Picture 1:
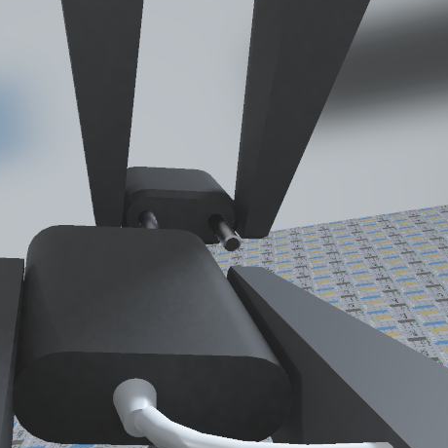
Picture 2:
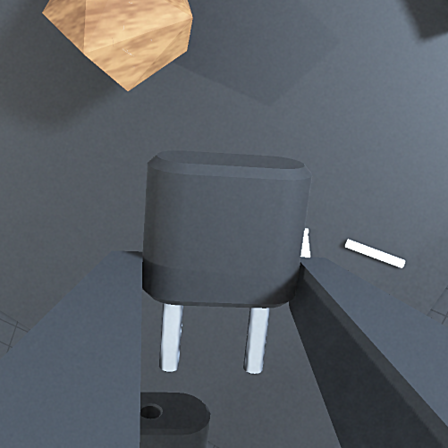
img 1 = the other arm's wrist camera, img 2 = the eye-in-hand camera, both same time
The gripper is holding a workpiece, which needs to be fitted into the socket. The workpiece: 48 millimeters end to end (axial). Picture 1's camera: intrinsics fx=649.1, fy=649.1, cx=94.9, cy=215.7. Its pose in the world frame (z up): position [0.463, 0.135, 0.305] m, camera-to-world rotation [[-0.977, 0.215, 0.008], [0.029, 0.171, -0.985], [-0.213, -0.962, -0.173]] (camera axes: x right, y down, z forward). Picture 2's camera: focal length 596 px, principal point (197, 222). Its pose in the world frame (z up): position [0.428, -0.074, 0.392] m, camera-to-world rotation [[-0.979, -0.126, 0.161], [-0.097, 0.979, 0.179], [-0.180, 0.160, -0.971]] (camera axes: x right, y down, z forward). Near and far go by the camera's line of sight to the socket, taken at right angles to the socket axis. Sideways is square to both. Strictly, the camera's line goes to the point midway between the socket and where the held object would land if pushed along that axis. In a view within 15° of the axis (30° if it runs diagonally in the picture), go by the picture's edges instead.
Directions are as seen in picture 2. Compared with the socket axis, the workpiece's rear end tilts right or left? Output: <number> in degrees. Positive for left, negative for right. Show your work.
Leading end at (210, 369)
30 mm back along its center line: (222, 244)
If it were straight, that would be at (221, 244)
The difference has a component of 1.2 px right
At about 4.78 px/mm, that's 1.2 / 4.78 = 0.3 mm
Its rear end leans asin(0.3 / 30) = 1° that way, so its leading end points left
Answer: -1

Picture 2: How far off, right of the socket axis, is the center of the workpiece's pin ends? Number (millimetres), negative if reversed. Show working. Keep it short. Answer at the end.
Leading end at (210, 369), socket at (108, 410)
Gap along the axis ≈ 11.2 mm
Pushed straight in, it lands at (207, 411)
Its miss has a component of 98.6 px right
Scale that way ≈ 4.38 px/mm
Offset = 98.6 / 4.38 = 22.5 mm
Answer: 22.5

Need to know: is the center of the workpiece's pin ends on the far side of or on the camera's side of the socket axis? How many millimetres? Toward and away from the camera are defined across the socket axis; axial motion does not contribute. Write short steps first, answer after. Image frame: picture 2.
Picture 2: leading end at (210, 369), socket at (108, 410)
Picture 1: leading end at (194, 242), socket at (105, 255)
Let g be the gap along the axis, d the offset away from picture 2's camera, and s the offset to the right in picture 2
s ≈ 22.5 mm
In picture 2 it looks 8.4 mm out along the axis: 0.8 g + 0.59 d - 0.06 s = 8.4
In picture 1 it looks -1.2 mm out along the axis: 0.38 g - 0.91 d - 0.19 s = -1.2
Solving: g = 11.2 mm, d = 1.3 mm
Answer: 1.3 mm to the far side

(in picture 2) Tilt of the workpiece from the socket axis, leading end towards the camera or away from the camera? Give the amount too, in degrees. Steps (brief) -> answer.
Leading end at (210, 369)
30 mm back along its center line: (222, 244)
If it were straight, that would be at (221, 244)
The difference has a component of 0.5 px away from the camera
At about 1.75 px/mm, that's 0.5 / 1.75 = 0.3 mm
Its rear end leans asin(0.3 / 30) = 1° that way, so its leading end points towards the camera
Answer: 1° towards
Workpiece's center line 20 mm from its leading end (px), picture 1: (179, 217)
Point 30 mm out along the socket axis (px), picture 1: (97, 214)
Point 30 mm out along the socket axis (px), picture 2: (111, 290)
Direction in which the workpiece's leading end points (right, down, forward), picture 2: [-0.08, 0.95, 0.31]
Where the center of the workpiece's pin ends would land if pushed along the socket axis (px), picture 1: (204, 259)

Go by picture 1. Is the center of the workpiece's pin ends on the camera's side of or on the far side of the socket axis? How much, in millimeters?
9.8 mm to the far side
